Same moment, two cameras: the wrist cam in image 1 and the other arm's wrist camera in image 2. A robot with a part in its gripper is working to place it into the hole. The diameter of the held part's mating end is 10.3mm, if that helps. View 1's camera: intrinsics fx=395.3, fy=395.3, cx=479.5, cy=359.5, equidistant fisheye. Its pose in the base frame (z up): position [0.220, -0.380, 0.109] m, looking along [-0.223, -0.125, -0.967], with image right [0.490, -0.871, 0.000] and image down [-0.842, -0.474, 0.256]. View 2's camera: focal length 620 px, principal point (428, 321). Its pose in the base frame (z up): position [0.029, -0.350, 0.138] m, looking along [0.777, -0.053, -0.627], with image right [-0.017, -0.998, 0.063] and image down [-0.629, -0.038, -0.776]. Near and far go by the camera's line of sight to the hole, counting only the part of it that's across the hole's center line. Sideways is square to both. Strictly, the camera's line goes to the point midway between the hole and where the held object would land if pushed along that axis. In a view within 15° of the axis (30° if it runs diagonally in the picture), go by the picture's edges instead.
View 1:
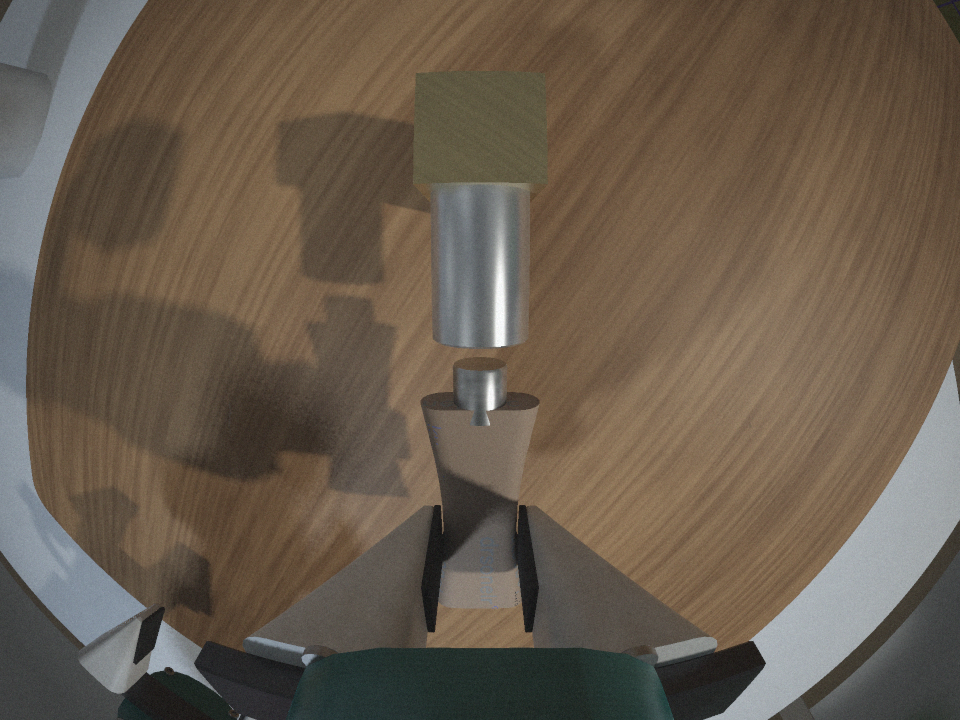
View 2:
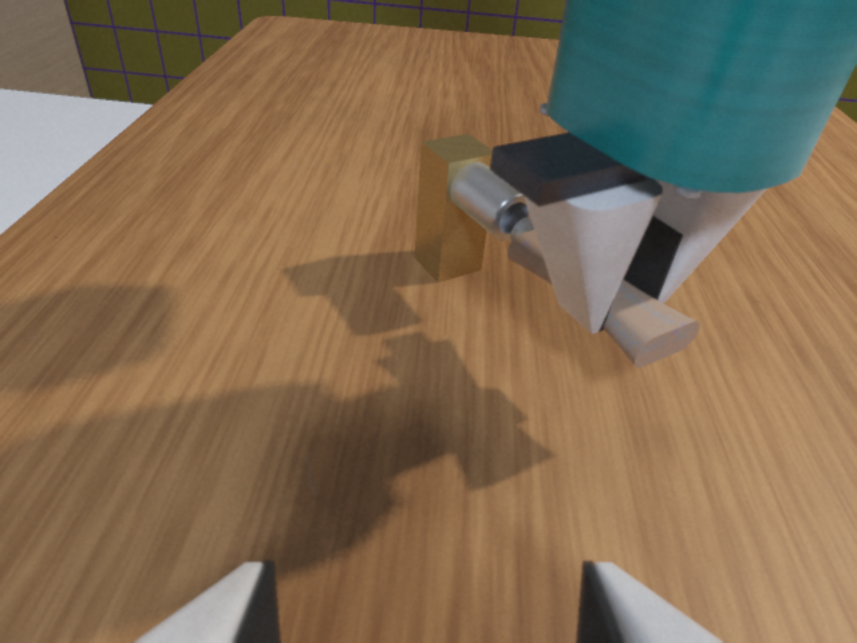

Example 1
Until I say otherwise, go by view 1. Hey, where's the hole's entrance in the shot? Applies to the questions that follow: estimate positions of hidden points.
(480, 338)

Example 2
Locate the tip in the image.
(480, 363)

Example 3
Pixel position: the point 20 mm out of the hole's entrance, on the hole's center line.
(480, 439)

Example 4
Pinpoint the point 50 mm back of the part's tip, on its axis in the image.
(480, 562)

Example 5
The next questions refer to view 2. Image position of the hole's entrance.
(514, 218)

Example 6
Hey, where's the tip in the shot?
(522, 231)

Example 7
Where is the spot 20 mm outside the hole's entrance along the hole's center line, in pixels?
(553, 248)

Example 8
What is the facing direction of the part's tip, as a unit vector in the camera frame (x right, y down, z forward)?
[-0.50, -0.57, 0.65]

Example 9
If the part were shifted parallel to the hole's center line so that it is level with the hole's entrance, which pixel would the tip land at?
(513, 223)

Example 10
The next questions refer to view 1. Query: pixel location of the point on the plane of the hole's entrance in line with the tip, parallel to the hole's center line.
(480, 336)

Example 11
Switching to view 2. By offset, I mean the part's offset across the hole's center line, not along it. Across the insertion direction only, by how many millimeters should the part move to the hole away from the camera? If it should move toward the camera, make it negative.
-1.1 mm

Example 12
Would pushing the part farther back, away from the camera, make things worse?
Yes

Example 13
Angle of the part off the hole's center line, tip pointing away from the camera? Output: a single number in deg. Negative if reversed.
0

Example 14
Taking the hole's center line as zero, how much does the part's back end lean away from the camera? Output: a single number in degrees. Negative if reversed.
0

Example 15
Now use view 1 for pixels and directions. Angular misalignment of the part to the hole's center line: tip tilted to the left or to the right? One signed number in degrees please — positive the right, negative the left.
0
